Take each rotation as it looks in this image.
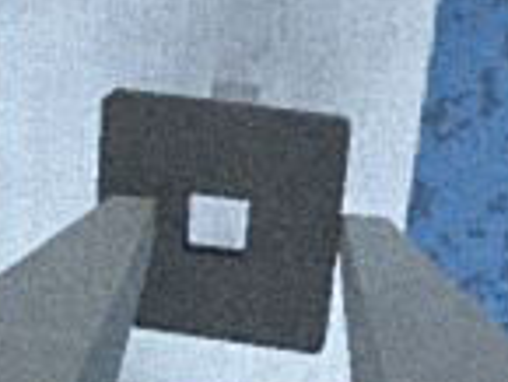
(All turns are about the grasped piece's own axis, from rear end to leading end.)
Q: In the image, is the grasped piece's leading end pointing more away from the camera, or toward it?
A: away
